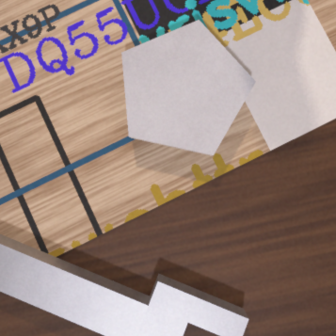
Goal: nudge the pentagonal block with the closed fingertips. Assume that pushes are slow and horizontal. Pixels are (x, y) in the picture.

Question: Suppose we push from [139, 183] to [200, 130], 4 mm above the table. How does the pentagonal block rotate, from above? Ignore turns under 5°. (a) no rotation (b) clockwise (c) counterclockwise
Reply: c
